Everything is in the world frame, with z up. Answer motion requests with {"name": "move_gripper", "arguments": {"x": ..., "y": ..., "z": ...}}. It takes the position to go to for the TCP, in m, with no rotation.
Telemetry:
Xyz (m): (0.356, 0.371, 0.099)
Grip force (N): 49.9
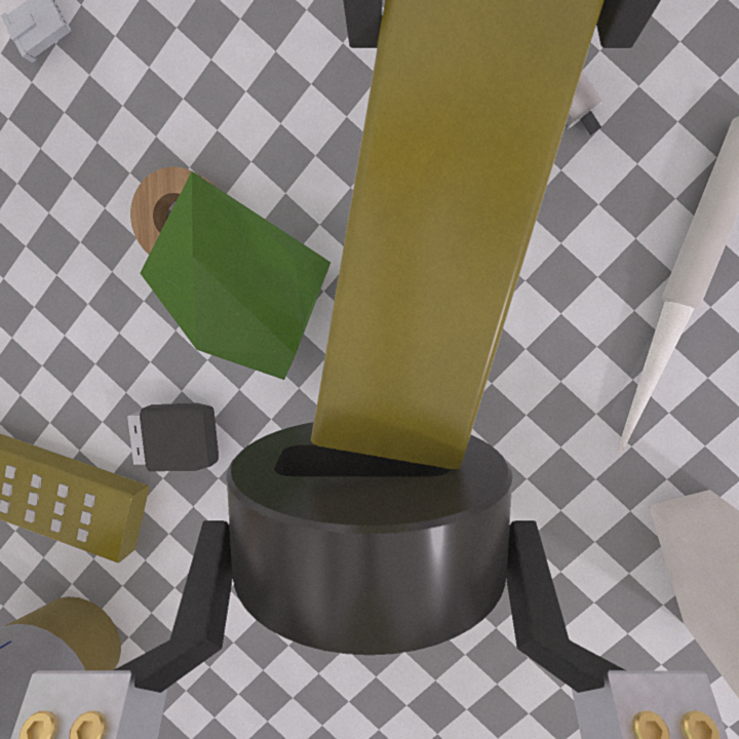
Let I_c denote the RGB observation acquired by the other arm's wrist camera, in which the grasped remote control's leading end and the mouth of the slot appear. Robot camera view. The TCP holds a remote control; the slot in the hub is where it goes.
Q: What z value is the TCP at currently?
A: 0.099
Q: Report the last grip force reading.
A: 49.9 N
